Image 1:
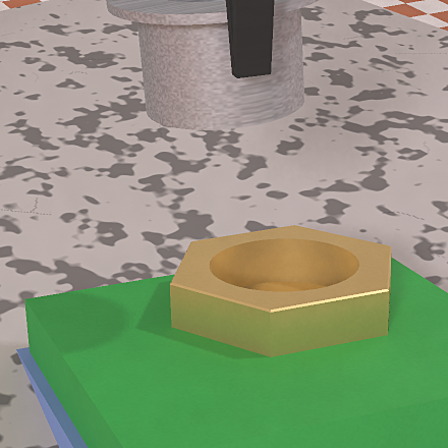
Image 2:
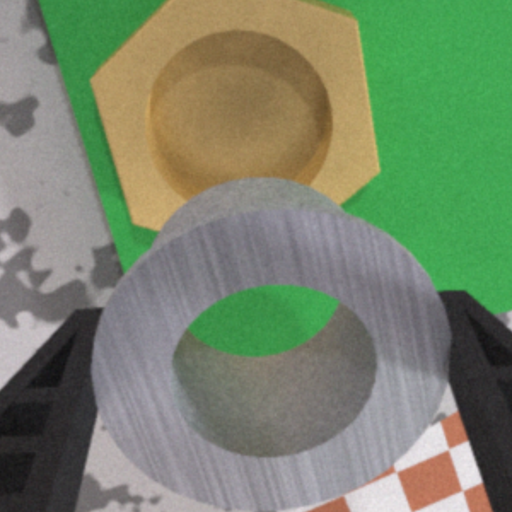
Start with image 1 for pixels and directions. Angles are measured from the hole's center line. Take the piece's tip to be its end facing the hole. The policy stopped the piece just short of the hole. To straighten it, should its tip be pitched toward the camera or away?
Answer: Its tip should be pitched toward the camera.

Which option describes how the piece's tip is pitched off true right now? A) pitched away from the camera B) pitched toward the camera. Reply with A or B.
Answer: A

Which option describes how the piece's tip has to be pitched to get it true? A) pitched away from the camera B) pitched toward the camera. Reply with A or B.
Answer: B

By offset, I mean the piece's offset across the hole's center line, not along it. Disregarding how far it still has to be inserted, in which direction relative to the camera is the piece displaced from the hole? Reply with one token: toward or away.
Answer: toward

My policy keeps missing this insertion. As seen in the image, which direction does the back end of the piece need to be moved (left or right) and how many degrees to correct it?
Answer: Right, 2 degrees

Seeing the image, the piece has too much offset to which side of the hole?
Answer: The left

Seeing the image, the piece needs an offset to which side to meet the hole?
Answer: The right

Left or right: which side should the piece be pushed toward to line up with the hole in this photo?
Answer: right
